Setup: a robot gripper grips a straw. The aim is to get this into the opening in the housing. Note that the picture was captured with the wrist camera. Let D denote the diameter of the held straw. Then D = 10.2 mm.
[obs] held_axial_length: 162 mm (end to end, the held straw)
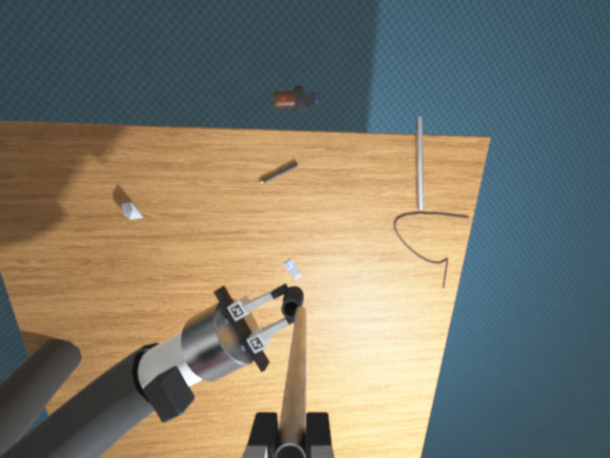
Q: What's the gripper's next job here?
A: Shift the straw 9.3 mm to the left and 1.7 mm away from the viewer. Then guide it straight in.
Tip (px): (301, 312)
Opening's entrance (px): (291, 309)
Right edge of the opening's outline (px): (298, 310)
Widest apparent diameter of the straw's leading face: 11 px
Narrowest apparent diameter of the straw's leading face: 11 px
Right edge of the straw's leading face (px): (307, 312)
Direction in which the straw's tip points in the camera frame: [0.02, 0.00, 1.00]
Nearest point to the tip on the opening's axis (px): (290, 312)
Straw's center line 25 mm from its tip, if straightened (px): (300, 321)
